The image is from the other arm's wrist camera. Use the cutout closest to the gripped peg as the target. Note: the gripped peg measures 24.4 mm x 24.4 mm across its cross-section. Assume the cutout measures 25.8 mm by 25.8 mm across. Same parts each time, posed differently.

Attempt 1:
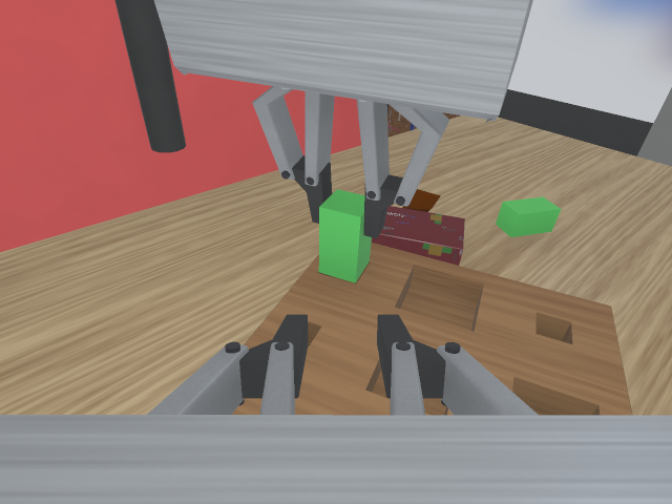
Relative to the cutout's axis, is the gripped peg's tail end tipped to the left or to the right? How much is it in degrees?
0 degrees
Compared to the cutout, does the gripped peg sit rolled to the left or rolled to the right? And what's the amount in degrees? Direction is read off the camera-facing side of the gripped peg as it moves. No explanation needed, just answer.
0 degrees
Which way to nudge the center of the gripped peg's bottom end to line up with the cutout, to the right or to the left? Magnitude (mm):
0.0 mm
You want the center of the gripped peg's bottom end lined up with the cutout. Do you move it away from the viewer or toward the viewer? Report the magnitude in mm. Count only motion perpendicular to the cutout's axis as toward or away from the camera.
0.0 mm
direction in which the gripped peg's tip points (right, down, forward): [-0.04, 0.81, 0.59]

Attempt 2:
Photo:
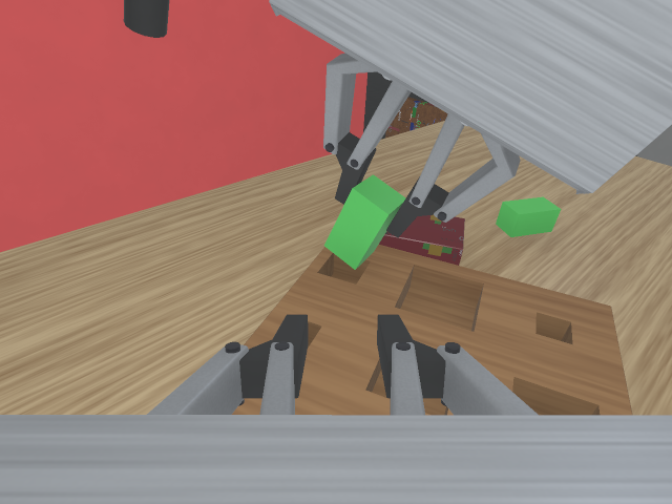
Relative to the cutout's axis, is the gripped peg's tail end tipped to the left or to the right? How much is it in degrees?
19 degrees right
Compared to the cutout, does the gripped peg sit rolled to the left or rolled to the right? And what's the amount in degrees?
9 degrees left
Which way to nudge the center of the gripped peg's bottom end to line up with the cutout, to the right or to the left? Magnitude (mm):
2.3 mm left
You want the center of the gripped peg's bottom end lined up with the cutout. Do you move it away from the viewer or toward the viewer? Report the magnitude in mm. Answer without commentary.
5.9 mm toward
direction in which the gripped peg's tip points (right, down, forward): [-0.36, 0.65, 0.66]

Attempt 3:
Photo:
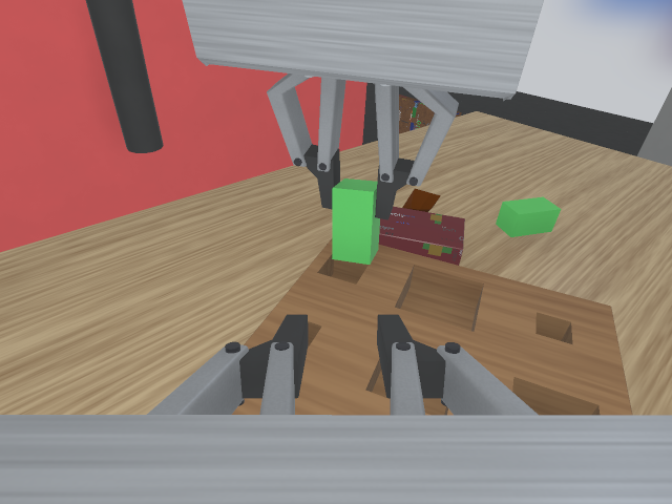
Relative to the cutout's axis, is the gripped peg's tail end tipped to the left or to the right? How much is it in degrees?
2 degrees left
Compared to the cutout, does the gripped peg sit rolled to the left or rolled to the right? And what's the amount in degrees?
6 degrees right
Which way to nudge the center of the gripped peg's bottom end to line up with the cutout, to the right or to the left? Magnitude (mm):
6.6 mm left
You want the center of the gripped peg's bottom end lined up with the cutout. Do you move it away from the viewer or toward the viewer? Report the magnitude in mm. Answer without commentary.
9.8 mm toward
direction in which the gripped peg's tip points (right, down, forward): [-0.02, 0.91, 0.42]

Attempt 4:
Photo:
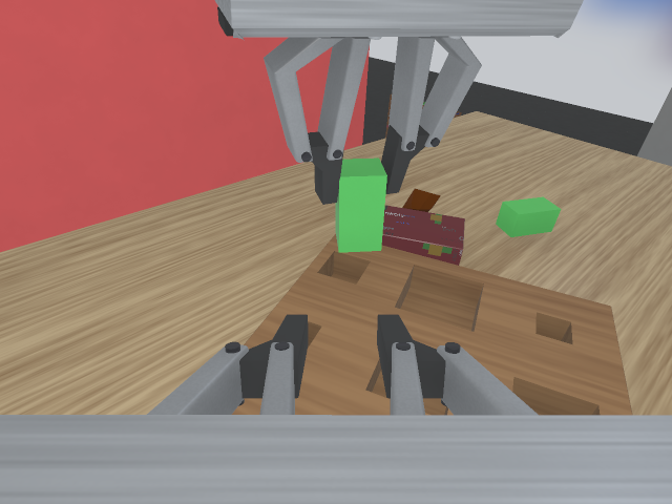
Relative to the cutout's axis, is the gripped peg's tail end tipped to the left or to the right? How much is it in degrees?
2 degrees left
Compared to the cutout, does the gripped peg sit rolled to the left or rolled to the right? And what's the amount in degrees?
28 degrees right
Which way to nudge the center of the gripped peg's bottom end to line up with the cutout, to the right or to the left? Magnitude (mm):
6.7 mm left
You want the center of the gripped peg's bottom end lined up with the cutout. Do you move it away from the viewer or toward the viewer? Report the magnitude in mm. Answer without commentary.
2.1 mm away
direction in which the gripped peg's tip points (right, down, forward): [-0.01, 0.82, 0.57]

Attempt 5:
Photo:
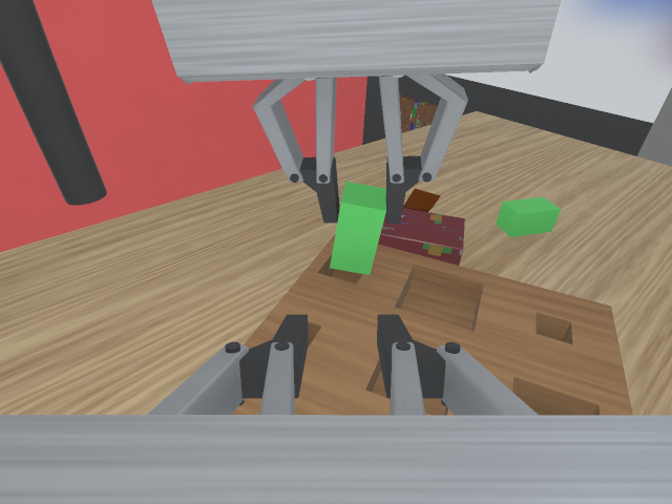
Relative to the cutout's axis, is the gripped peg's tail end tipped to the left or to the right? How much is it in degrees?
6 degrees right
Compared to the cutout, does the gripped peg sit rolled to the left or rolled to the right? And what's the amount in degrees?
17 degrees right
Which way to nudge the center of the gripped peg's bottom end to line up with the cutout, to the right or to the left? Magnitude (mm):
3.9 mm left
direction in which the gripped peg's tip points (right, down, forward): [-0.15, 0.77, 0.62]

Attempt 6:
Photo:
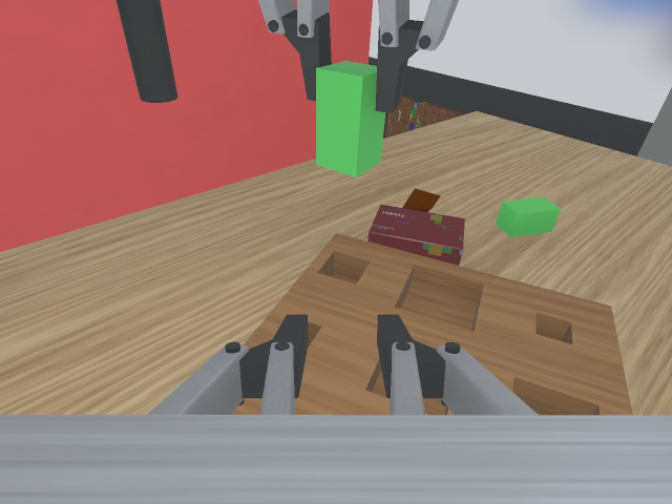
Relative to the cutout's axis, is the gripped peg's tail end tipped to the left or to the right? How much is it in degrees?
0 degrees
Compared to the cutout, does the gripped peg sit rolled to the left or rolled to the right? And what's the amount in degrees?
11 degrees left
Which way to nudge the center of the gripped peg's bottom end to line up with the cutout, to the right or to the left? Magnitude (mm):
0.9 mm right
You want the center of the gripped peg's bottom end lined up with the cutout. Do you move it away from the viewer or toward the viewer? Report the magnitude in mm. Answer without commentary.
2.2 mm away
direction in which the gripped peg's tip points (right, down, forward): [-0.04, 0.81, 0.59]
